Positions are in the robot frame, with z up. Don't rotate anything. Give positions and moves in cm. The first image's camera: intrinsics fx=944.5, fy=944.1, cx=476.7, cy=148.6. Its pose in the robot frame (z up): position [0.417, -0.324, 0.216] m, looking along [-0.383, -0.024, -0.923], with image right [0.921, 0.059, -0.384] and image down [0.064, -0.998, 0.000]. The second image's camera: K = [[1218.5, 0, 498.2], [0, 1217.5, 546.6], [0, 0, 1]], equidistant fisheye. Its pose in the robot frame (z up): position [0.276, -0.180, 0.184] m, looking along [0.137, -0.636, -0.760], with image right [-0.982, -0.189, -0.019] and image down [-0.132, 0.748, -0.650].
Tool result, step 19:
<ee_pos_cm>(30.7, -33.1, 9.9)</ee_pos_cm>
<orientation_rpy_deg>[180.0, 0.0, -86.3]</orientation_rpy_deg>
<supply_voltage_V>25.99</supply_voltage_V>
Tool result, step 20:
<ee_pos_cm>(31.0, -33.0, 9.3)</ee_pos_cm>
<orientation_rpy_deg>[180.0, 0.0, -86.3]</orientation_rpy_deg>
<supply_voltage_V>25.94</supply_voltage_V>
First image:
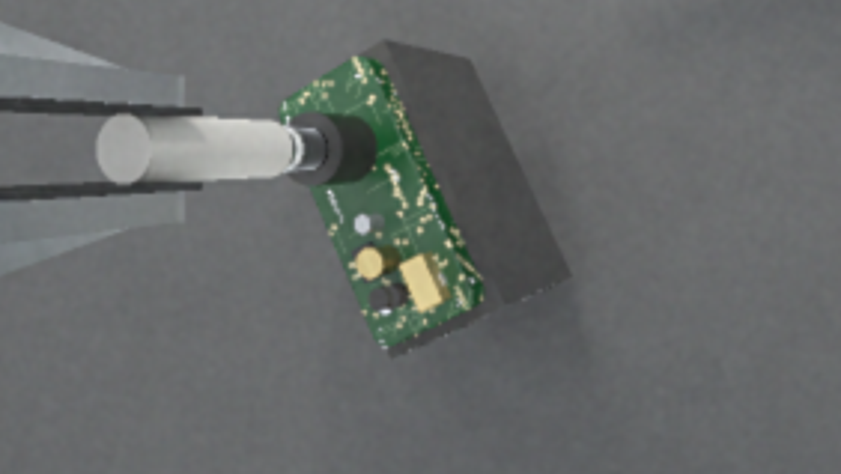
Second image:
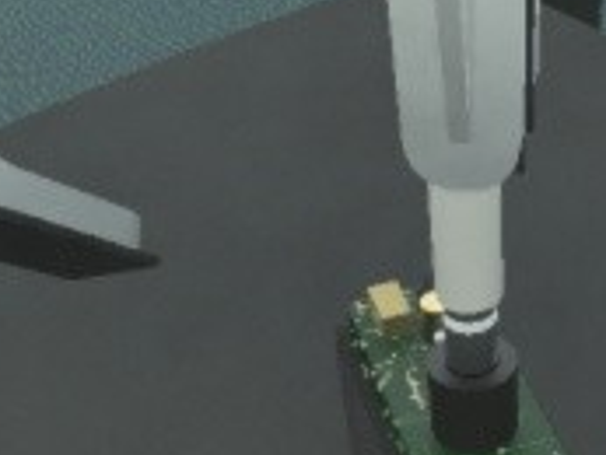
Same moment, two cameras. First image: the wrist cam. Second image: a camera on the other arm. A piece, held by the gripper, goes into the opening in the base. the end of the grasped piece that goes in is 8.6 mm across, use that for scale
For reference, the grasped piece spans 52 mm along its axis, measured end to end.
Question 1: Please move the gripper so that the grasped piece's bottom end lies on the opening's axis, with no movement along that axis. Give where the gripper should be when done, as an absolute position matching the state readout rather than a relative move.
(31.0, -33.0, 9.3)
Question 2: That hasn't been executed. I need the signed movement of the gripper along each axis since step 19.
(0.3, 0.1, -0.6)
